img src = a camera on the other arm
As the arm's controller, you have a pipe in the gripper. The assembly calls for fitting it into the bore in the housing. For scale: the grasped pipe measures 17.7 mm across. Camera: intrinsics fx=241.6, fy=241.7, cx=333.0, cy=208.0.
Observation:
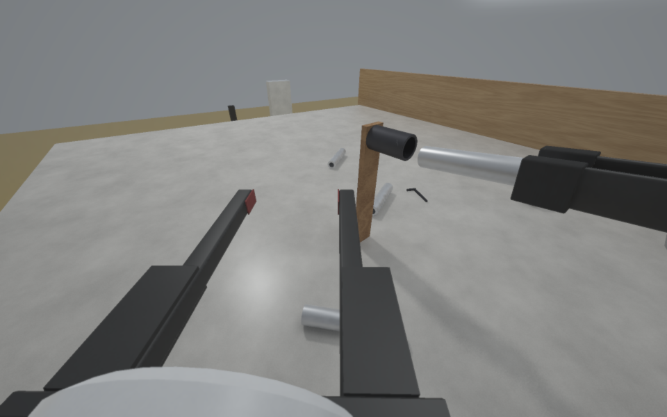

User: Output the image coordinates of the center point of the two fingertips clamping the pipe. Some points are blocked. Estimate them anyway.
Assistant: (528, 171)

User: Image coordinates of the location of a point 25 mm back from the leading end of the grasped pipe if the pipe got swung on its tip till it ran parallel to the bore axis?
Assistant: (453, 165)

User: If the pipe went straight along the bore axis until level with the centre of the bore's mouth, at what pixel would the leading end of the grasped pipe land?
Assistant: (404, 150)

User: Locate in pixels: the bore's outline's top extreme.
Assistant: (413, 137)

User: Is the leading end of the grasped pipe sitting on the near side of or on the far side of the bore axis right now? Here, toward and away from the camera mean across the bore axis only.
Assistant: near side

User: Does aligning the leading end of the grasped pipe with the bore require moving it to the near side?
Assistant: no

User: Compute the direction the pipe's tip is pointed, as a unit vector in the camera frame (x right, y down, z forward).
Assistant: [-0.57, -0.30, 0.76]

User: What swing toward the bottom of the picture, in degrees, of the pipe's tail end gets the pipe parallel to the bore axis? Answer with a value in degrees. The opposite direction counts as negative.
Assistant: 6.8

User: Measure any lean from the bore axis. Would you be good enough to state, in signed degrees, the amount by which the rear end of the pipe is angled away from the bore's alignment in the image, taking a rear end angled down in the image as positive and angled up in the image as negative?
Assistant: -6.8°

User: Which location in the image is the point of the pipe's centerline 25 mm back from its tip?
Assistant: (452, 161)

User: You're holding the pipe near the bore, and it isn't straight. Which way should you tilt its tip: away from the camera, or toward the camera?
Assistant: toward

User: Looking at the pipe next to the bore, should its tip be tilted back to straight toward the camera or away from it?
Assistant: Its tip should be tilted back toward the camera.

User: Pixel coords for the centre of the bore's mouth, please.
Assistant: (409, 148)

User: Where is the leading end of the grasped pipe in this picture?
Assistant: (424, 156)
